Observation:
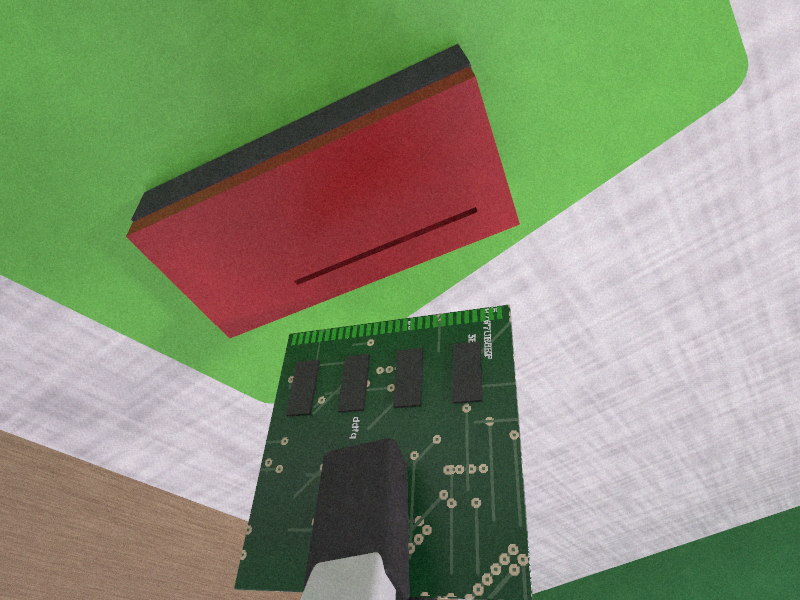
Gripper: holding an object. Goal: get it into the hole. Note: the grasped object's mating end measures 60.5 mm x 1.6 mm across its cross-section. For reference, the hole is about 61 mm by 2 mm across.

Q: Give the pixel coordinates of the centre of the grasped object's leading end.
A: (392, 321)

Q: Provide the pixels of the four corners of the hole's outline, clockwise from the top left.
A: (295, 280), (473, 207), (475, 212), (298, 284)

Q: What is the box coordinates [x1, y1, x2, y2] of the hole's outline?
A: [295, 207, 475, 284]

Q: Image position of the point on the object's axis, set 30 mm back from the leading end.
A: (383, 432)

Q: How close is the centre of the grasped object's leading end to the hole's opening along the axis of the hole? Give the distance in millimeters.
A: 31.9 mm

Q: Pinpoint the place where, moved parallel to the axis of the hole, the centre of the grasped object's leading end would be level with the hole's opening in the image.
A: (382, 247)

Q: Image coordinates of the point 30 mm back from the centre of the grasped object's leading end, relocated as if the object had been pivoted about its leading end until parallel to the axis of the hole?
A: (406, 419)

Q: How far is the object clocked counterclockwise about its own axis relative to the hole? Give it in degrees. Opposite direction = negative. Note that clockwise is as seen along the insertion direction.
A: -3

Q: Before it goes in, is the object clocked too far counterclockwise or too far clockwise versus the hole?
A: clockwise

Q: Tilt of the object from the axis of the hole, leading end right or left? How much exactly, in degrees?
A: right, 11°

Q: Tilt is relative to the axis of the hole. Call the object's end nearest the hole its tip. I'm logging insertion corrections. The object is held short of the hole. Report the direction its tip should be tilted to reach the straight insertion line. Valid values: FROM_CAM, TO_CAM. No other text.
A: FROM_CAM

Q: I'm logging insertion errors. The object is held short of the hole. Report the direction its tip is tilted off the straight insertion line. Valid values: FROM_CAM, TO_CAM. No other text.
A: TO_CAM

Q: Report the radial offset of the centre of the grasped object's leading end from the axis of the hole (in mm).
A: 0.1 mm
